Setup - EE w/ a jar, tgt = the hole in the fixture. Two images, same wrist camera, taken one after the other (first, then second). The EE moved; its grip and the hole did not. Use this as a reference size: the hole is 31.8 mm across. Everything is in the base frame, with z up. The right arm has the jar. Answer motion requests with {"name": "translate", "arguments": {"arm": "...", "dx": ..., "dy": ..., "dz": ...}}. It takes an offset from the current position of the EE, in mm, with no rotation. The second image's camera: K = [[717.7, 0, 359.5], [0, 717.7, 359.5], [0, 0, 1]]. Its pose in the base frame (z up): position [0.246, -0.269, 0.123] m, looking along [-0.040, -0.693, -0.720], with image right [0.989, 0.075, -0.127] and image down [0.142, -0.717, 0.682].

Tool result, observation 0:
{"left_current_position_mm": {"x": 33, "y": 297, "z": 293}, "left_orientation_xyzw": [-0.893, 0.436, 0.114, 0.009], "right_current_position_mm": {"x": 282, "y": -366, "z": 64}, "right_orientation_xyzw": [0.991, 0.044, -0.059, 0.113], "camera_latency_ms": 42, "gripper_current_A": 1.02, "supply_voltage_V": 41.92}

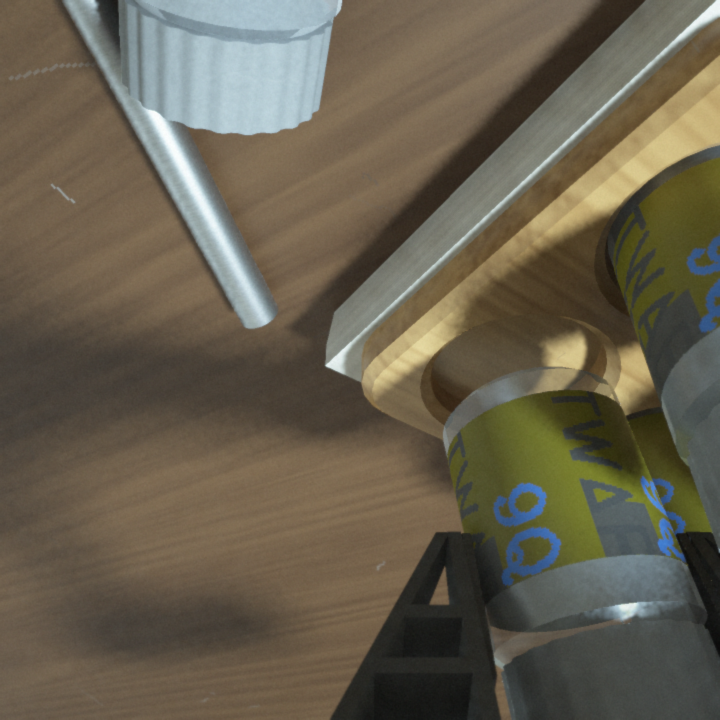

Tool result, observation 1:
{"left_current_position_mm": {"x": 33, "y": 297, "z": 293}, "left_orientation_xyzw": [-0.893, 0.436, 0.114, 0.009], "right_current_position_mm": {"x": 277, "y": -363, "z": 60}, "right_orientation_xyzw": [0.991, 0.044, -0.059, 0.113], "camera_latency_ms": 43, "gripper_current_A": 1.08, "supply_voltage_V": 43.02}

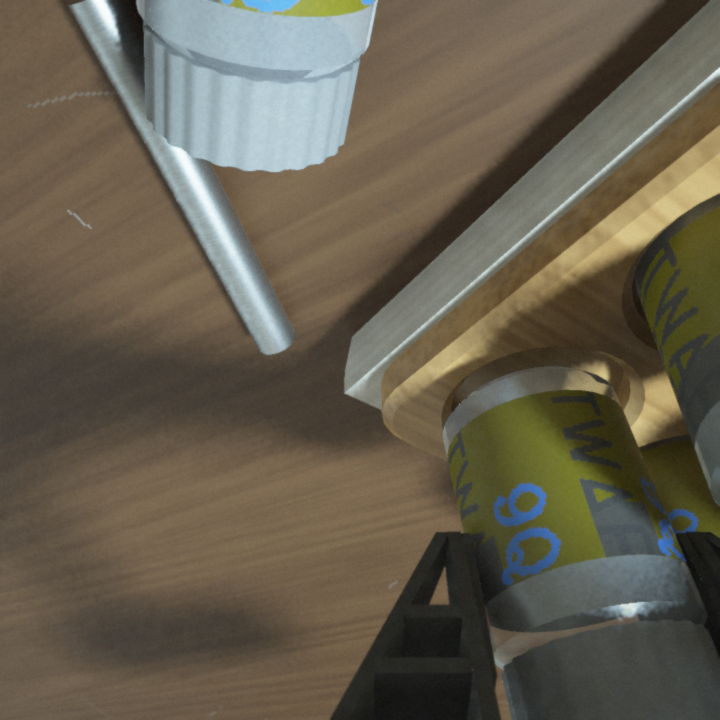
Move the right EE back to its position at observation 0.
{"name": "translate", "arguments": {"arm": "right", "dx": 5, "dy": -3, "dz": 4}}

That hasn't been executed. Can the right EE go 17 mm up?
{"name": "translate", "arguments": {"arm": "right", "dx": 0, "dy": 0, "dz": 17}}
